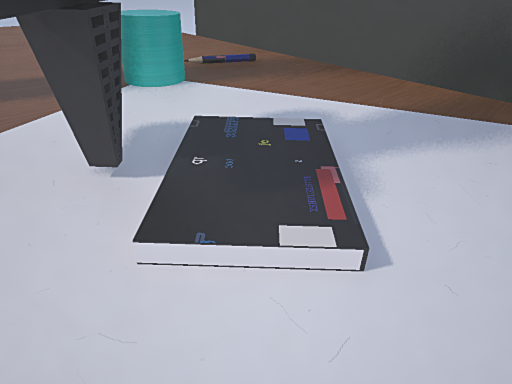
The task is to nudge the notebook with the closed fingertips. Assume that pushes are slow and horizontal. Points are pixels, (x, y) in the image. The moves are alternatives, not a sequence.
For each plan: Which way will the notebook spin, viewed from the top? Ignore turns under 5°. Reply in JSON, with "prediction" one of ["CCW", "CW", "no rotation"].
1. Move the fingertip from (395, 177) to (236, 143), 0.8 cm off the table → {"prediction": "CCW"}
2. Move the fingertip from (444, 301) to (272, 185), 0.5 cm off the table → {"prediction": "CW"}
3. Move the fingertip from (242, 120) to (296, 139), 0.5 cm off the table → {"prediction": "CW"}
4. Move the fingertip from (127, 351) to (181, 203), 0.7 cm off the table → {"prediction": "CW"}
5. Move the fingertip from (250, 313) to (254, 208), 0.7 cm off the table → {"prediction": "no rotation"}
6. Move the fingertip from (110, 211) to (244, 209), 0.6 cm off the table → {"prediction": "CCW"}
